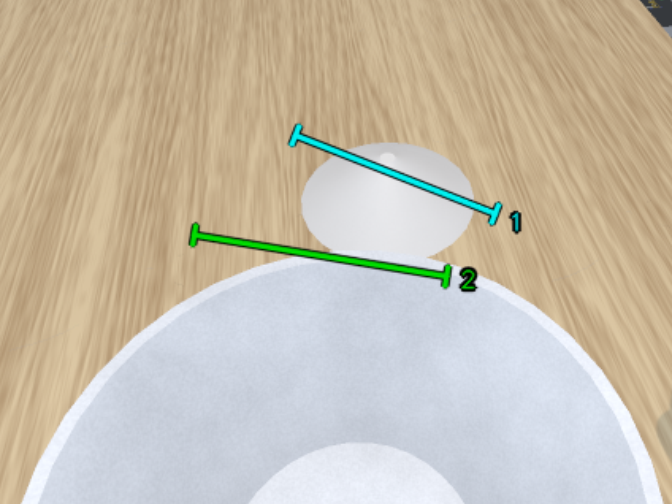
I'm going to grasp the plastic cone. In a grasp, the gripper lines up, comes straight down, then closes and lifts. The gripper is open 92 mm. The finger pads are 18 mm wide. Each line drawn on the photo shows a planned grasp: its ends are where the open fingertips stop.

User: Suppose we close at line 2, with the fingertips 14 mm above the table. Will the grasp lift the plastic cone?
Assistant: No.
